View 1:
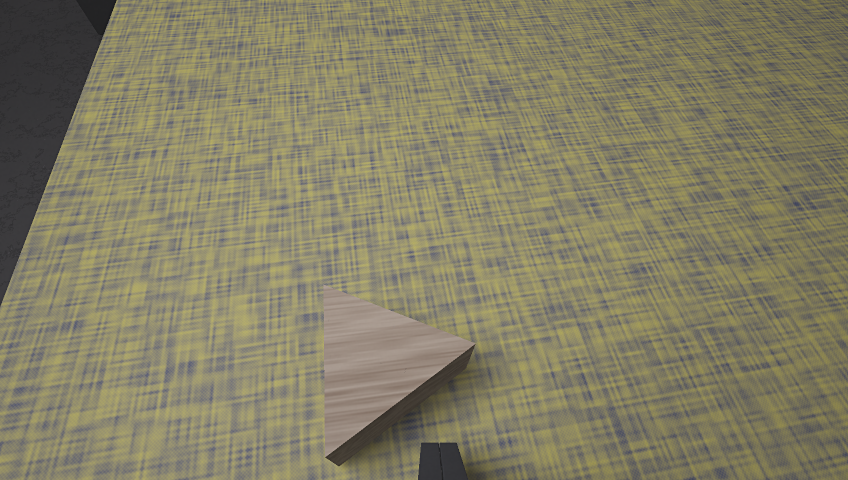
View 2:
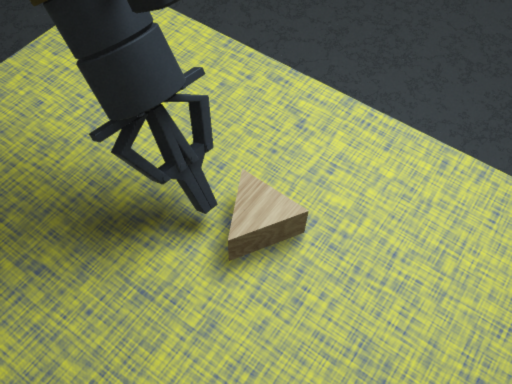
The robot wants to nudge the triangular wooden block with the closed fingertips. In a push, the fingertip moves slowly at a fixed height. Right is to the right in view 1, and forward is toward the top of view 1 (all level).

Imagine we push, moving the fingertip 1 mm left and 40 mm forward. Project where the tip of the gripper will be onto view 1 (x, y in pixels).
(435, 351)

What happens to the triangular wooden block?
It slides, and turns counterclockwise by about 35° (seen from above).

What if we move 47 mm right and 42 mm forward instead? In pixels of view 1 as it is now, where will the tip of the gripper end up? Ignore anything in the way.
(552, 347)

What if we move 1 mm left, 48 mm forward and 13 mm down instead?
(431, 342)

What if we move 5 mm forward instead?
(438, 446)
